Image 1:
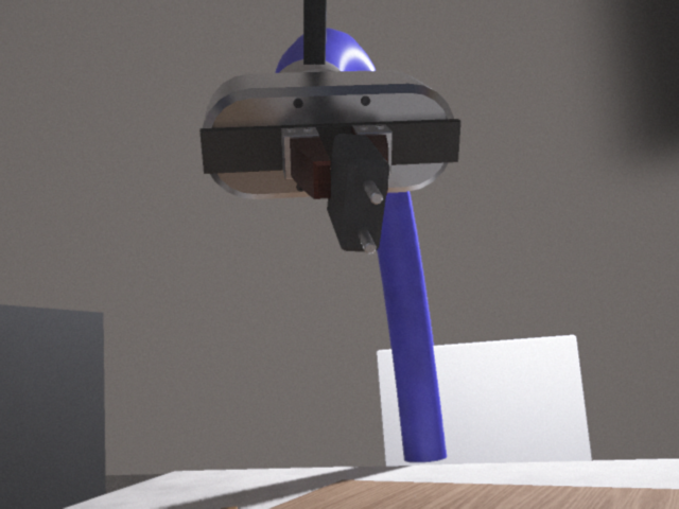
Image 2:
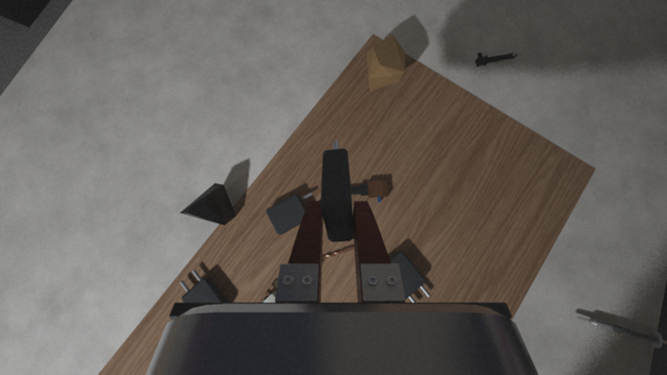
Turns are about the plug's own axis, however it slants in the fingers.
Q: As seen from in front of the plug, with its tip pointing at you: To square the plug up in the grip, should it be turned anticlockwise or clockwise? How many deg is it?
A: Anticlockwise, 6°
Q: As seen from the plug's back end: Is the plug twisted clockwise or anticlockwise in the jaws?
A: Anticlockwise
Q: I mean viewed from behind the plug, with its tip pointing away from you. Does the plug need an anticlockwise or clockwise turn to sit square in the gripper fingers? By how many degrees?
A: Clockwise, 6°
